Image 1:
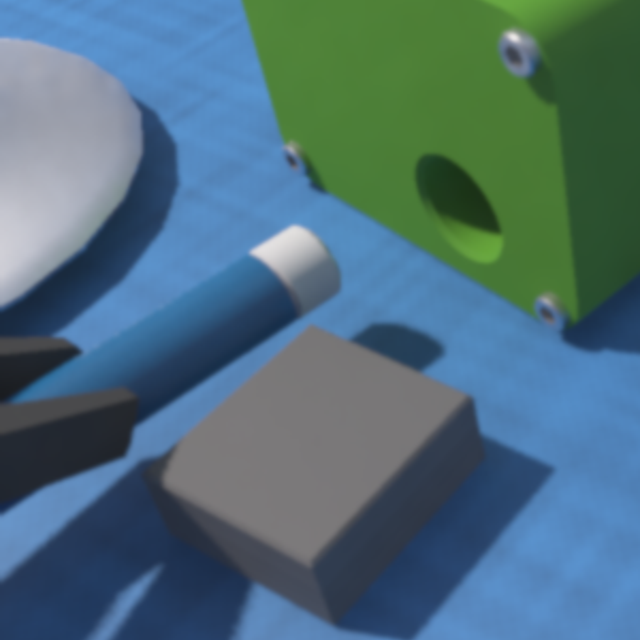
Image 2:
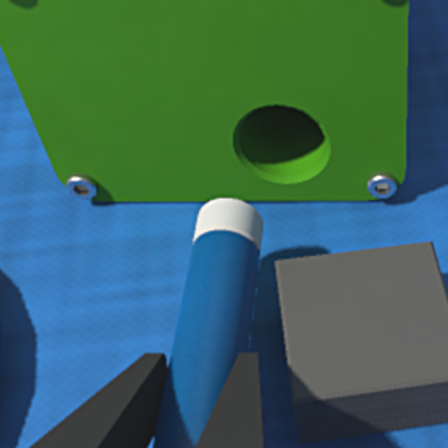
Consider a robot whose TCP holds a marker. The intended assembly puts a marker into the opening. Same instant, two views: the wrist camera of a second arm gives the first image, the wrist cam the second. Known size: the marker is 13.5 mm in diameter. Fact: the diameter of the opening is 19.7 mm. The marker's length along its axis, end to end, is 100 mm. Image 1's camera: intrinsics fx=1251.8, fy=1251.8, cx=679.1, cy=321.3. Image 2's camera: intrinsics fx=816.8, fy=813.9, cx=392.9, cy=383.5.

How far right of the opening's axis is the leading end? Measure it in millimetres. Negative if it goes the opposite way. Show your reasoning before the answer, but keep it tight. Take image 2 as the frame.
Leading end at (231, 219), opening at (281, 145)
Gap along the axis ≈ 23.5 mm
Pushed straight in, it lands at (242, 146)
Its miss has a component of 38.6 px left
Scale that way ≈ 4.53 px/mm
Offset = 38.6 / 4.53 = 8.5 mm
So: -8.5

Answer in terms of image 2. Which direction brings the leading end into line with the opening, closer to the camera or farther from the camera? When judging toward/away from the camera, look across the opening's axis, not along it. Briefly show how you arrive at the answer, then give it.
Image 2: leading end at (231, 219), opening at (281, 145)
Image 1: leading end at (319, 258), opening at (457, 209)
Let g be the gap along the axis, d the offset away from image 2's camera, and s the offset to the right in image 2
s ≈ -8.5 mm
In image 2 it looks 16.3 mm out along the axis: 0.63 g + 0.78 d + 0.03 s = 16.3
In image 1 it looks 23.8 mm out along the axis: 0.88 g + 0.4 d - 0.25 s = 23.8
Solving: g = 23.7 mm, d = 2.1 mm
So: Closer
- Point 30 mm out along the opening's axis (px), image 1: (321, 300)
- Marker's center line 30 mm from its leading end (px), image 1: (164, 356)
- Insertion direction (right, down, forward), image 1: [0.64, -0.54, 0.54]
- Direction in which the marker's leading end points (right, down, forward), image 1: [0.65, -0.54, 0.54]
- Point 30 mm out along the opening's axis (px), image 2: (271, 240)
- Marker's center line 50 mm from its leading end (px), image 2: (198, 420)
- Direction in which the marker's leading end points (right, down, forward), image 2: [0.00, -0.82, 0.58]
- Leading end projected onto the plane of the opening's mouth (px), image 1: (424, 190)
